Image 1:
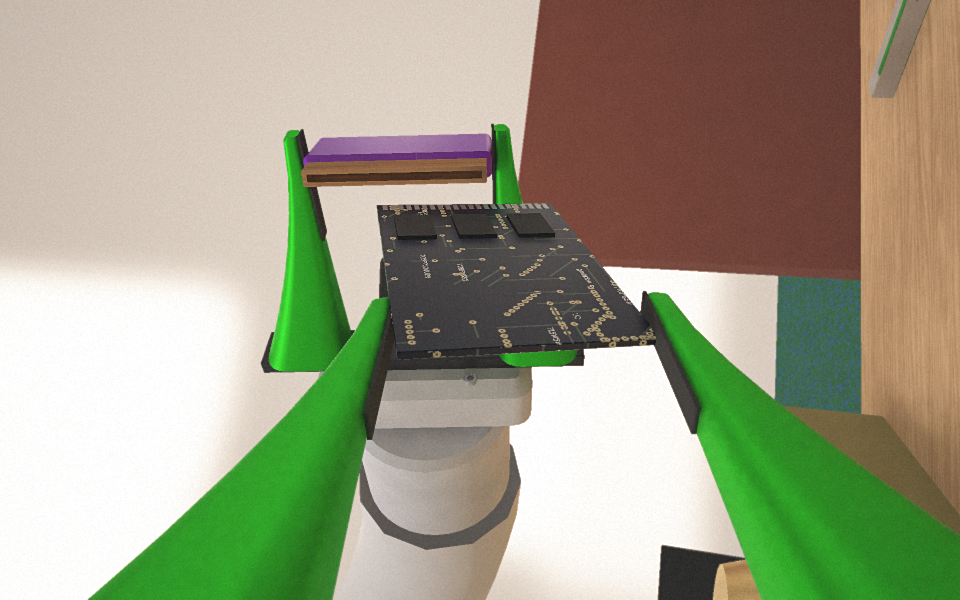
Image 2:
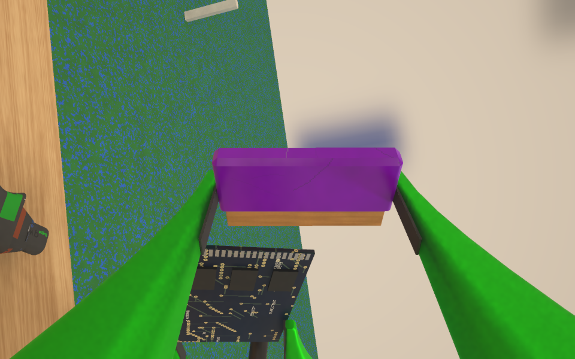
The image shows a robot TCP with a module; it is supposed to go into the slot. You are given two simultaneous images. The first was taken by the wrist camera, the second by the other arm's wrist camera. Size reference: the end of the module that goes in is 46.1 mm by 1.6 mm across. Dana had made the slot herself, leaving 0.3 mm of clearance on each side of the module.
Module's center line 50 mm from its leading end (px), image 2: [231, 320]
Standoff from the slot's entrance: 5.8 mm
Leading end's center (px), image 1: [465, 206]
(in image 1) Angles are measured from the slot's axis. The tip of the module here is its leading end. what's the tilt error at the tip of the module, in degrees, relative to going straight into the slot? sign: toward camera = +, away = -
-3°
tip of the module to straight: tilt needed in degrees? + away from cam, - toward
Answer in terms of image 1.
-3°
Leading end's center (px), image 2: [245, 248]
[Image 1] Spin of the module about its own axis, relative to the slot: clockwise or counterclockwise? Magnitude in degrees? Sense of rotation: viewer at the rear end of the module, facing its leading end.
Clockwise, 5°
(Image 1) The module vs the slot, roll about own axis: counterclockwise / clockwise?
Clockwise
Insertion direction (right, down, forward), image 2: [0.00, -0.73, -0.68]
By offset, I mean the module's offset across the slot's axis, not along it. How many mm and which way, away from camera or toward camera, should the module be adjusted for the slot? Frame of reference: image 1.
1.5 mm toward the camera.
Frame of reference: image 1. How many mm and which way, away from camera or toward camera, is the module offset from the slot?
1.5 mm away from the camera.
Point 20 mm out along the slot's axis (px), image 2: [302, 256]
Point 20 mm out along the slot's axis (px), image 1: [384, 203]
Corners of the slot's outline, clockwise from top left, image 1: [306, 174], [482, 170], [482, 178], [307, 182]
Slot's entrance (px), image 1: [394, 176]
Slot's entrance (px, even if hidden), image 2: [304, 220]
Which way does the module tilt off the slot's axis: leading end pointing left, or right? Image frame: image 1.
Left
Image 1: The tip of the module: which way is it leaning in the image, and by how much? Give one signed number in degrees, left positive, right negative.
11°
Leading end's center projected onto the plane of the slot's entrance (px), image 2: [244, 237]
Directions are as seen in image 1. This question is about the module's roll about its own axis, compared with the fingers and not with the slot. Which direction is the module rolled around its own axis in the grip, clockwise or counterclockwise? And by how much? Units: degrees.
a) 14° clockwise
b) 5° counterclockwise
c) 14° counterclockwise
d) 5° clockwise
d
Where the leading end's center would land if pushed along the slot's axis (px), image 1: [466, 198]
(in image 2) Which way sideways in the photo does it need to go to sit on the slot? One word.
right
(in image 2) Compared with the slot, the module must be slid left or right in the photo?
Right
